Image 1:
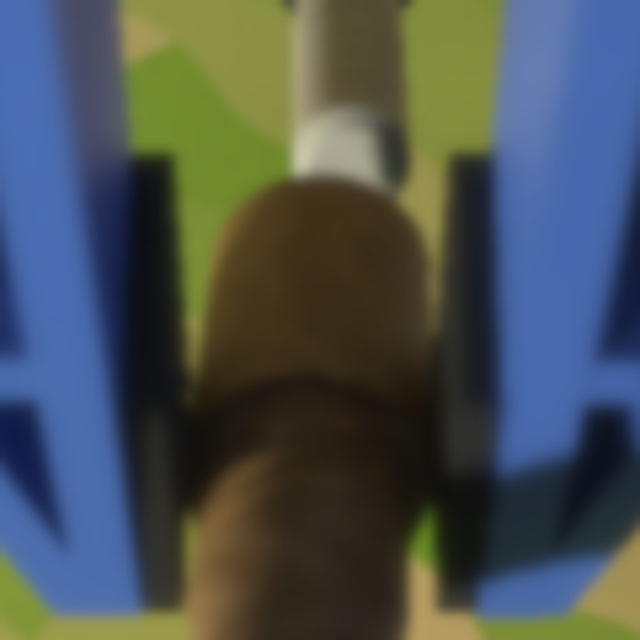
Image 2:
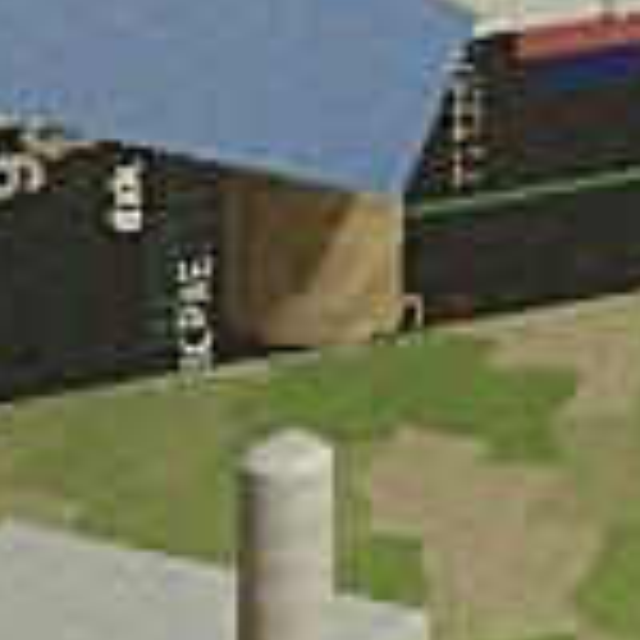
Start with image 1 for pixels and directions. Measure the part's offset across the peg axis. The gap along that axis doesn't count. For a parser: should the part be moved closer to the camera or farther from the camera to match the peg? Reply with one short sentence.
It should be moved closer to the camera.

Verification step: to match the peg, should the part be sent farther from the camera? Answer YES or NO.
NO

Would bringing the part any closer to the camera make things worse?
No

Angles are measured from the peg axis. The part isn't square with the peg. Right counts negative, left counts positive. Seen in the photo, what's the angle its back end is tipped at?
2°

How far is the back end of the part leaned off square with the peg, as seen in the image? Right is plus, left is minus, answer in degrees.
-2°

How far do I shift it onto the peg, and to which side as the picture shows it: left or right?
2 mm to the right
